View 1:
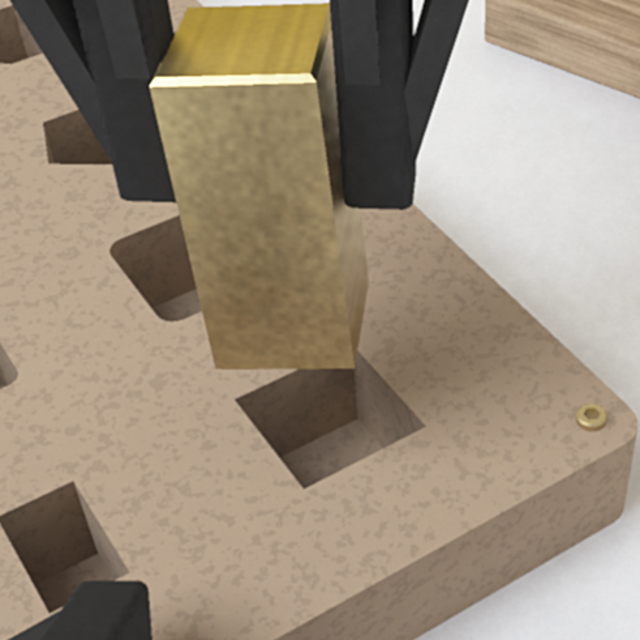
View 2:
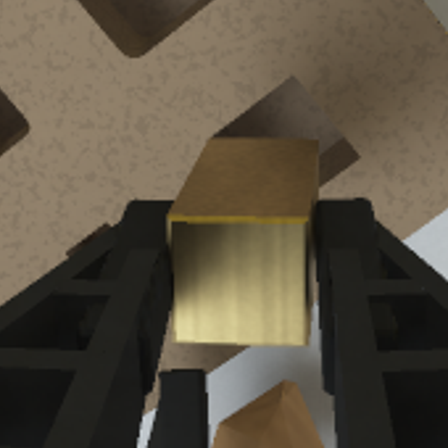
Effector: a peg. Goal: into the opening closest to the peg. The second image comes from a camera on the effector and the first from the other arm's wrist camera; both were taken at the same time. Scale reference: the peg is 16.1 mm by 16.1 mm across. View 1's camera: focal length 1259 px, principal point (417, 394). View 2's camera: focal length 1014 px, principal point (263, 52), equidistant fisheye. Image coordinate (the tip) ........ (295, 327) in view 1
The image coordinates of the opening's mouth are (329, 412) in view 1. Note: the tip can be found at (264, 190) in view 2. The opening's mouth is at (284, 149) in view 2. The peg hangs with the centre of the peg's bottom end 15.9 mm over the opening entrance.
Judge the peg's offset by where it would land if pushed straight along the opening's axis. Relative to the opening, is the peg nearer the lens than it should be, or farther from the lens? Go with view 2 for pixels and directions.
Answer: Farther

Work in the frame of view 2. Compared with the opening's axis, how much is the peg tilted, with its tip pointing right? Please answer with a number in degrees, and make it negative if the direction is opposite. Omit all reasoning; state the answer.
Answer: +4

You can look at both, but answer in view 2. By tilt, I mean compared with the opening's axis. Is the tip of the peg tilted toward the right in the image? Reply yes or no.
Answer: yes

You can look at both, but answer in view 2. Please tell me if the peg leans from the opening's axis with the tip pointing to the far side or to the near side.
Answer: Far side

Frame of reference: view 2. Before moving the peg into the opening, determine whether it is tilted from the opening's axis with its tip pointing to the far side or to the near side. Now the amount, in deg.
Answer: Far side, 4 deg

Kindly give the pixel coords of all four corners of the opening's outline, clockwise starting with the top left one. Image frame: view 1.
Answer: (234, 399), (352, 343), (426, 426), (303, 489)

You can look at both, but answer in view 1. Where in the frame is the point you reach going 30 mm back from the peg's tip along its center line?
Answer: (256, 102)

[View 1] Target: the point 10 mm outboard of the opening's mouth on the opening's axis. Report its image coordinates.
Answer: (323, 358)

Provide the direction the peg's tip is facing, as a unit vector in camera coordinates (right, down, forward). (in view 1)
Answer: [0.07, 0.74, 0.67]

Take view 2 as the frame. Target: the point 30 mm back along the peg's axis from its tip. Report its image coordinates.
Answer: (244, 262)

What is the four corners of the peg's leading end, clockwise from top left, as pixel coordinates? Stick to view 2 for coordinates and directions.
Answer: (213, 141), (314, 141), (314, 238), (216, 236)

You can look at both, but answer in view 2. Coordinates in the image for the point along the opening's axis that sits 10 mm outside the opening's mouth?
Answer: (283, 170)

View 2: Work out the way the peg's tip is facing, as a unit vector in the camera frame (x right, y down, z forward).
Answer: [0.08, -0.16, 0.98]

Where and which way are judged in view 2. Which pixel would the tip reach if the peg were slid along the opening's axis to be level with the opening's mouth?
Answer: (266, 154)

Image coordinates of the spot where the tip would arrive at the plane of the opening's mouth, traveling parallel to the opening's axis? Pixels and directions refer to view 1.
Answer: (306, 416)
